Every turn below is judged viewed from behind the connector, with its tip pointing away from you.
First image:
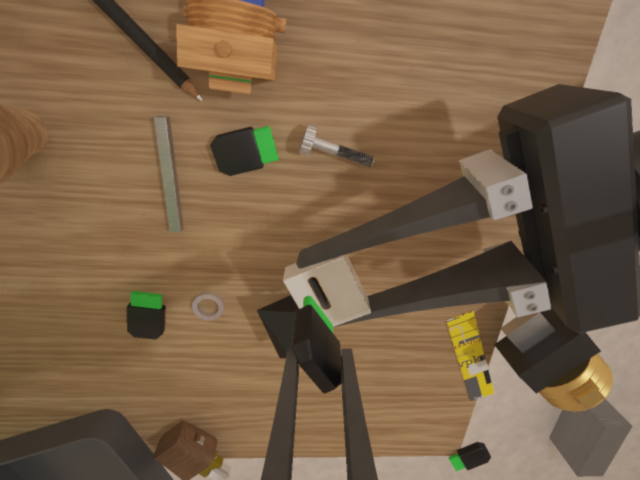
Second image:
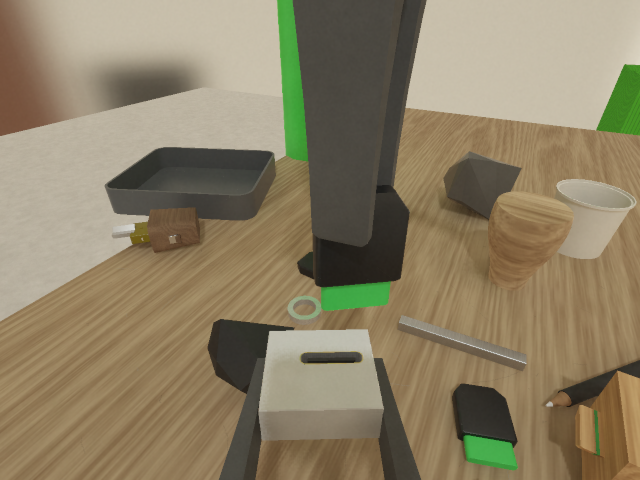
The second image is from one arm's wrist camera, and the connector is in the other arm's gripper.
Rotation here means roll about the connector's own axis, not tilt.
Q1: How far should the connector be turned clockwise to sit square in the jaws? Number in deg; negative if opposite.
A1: +32
